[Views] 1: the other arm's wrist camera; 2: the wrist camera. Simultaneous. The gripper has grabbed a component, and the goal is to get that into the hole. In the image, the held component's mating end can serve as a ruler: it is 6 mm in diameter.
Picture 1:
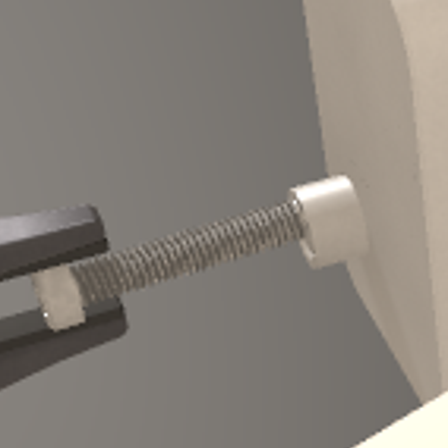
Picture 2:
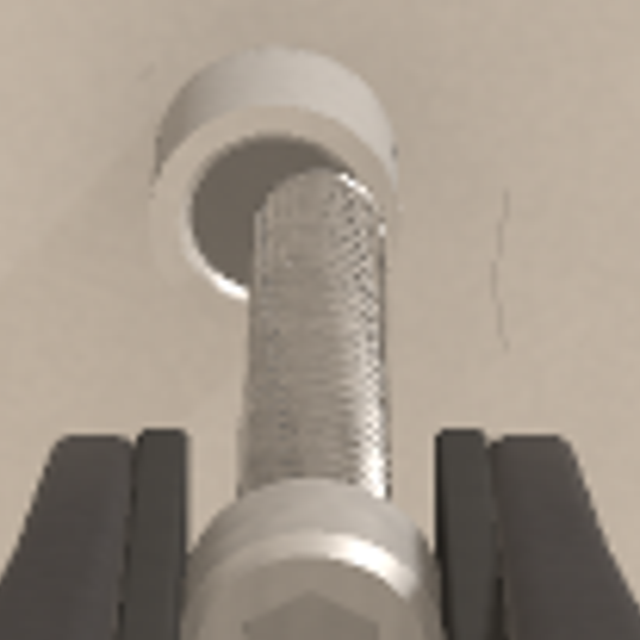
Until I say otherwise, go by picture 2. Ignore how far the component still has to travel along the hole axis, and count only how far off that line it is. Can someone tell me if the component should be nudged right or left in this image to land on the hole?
It should be nudged left.
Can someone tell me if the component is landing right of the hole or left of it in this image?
It's landing right of it.
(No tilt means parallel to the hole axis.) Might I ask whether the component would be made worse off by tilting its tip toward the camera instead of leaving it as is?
Yes
